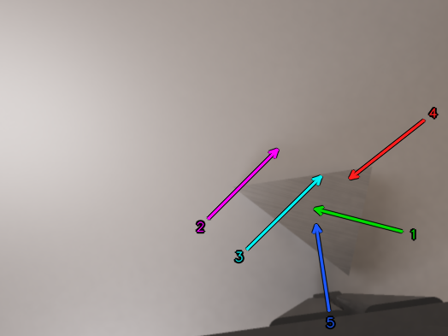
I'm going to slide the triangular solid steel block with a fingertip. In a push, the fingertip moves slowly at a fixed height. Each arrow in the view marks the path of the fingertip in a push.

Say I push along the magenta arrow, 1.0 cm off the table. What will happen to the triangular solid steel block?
It slides, and turns clockwise by about 60° (seen from above).
